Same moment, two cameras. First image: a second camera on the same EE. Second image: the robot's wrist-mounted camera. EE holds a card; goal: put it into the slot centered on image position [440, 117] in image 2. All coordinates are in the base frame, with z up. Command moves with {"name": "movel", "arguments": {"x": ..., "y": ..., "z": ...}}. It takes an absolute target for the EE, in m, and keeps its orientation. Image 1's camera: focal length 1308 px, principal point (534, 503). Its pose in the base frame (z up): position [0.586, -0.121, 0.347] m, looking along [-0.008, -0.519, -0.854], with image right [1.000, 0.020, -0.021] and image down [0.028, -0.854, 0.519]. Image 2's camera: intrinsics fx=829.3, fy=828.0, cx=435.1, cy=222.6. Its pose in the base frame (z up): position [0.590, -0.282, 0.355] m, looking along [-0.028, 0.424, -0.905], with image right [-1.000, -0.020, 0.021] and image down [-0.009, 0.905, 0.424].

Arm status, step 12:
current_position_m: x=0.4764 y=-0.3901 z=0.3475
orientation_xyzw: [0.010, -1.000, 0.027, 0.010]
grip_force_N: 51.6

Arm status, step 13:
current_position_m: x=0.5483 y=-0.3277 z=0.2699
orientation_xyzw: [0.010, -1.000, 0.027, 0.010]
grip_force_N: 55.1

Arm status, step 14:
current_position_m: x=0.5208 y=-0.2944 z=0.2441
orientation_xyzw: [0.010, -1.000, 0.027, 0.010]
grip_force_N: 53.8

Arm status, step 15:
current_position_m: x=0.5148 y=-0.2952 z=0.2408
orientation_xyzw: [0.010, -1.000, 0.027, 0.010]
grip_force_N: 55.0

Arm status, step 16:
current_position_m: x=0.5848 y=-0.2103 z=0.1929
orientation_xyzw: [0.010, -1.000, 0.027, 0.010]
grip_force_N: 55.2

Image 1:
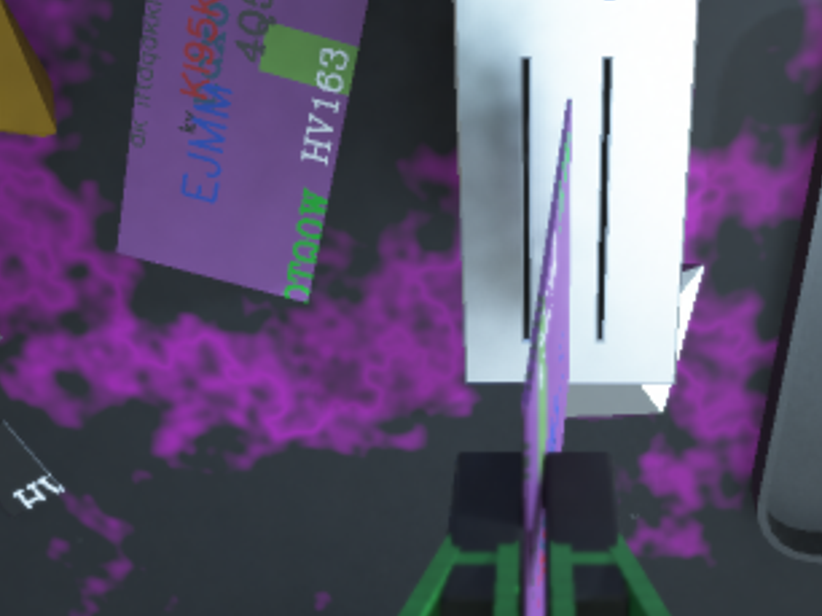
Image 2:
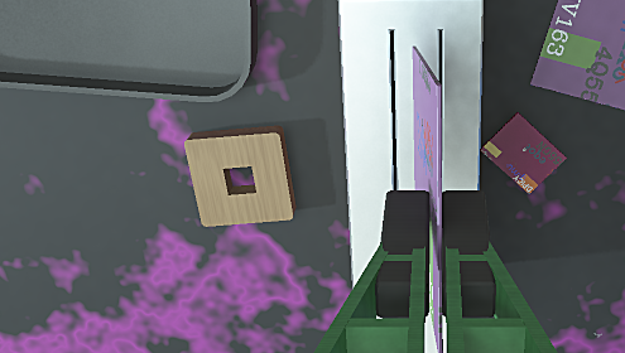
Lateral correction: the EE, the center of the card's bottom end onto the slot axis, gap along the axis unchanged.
{"name": "movel", "arguments": {"x": 0.5770, "y": -0.2105, "z": 0.1929}}
